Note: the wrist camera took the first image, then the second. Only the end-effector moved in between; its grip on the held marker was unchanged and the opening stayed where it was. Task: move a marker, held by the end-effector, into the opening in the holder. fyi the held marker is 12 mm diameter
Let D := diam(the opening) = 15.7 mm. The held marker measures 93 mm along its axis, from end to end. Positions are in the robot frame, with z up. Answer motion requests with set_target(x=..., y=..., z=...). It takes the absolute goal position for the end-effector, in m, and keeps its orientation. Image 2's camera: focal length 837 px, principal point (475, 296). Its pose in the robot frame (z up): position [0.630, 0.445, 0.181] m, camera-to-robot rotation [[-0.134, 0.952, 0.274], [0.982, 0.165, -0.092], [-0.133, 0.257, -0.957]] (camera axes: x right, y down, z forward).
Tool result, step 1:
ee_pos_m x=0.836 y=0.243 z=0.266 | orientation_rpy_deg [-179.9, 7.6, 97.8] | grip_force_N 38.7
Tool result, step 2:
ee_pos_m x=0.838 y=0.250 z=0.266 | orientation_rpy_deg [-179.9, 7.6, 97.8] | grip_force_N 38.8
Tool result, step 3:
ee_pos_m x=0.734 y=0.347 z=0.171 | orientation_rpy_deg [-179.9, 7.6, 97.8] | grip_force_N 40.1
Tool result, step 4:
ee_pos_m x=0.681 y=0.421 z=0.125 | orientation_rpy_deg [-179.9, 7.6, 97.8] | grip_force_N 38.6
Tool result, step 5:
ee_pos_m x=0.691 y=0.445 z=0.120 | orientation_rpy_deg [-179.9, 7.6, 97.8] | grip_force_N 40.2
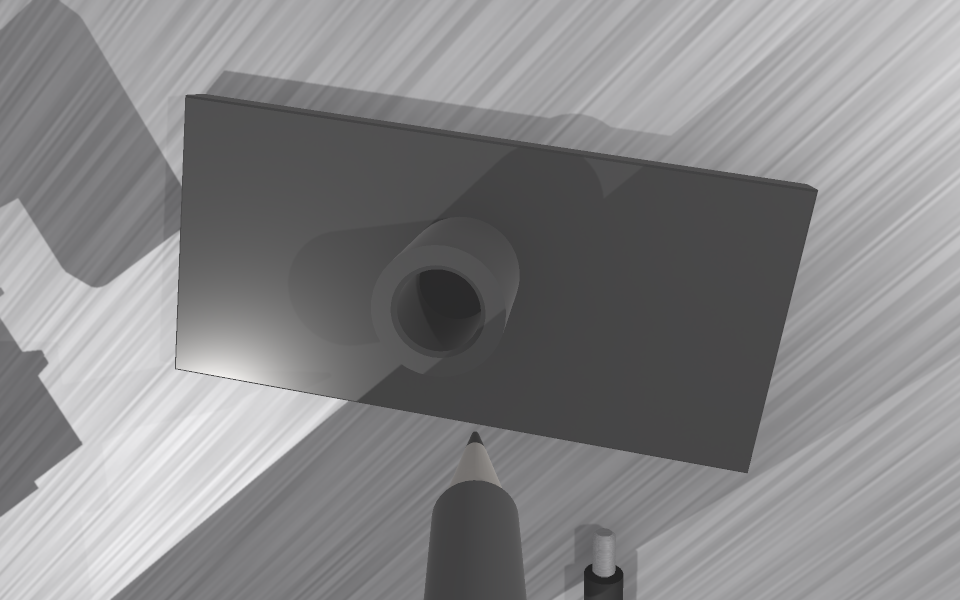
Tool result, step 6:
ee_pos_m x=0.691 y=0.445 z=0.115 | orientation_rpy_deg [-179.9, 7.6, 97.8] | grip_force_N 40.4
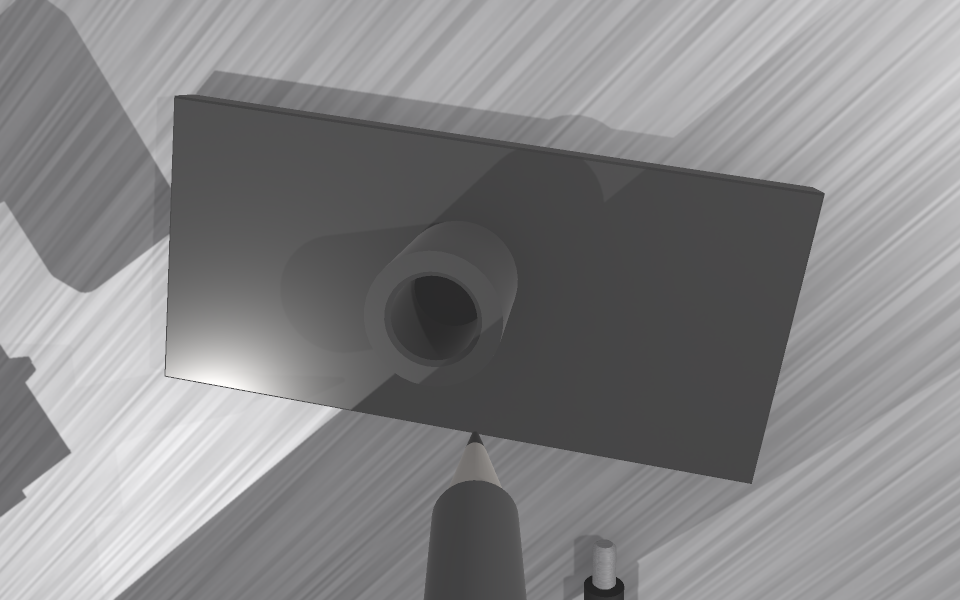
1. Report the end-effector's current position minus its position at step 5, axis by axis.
x=0.000 y=0.000 z=-0.005
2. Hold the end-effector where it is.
set_target(x=0.691, y=0.445, z=0.115)
